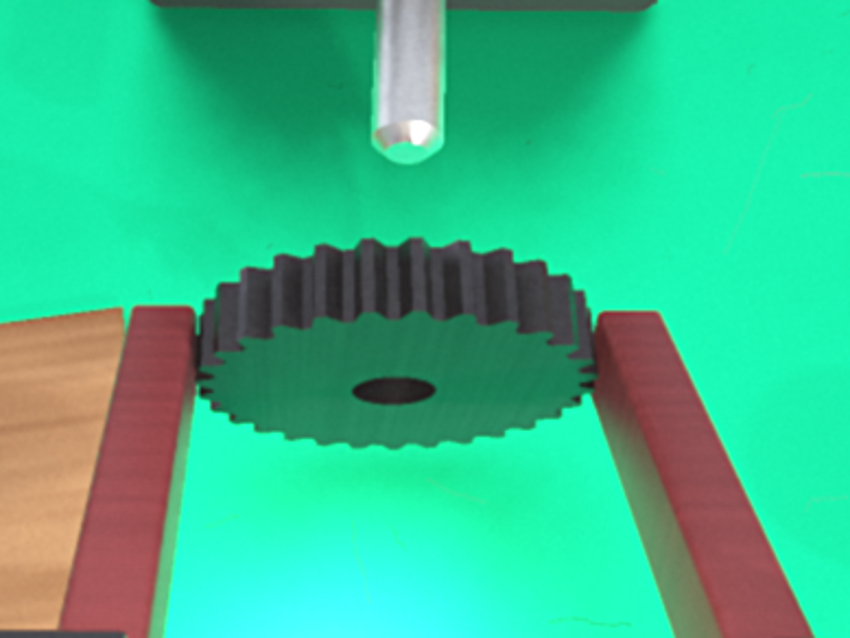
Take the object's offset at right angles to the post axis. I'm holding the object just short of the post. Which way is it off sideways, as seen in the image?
Left.
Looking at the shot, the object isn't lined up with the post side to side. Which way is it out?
Left
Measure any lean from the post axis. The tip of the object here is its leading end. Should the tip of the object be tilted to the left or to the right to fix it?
The tip should be tilted to the right.
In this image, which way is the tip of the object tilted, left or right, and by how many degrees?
Left, 3 degrees
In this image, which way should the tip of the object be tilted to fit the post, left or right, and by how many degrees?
Right, 3 degrees
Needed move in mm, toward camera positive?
1.6 mm
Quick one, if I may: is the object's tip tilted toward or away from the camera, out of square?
Away
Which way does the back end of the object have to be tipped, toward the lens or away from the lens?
Away from the lens
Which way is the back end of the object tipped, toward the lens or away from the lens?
Toward the lens
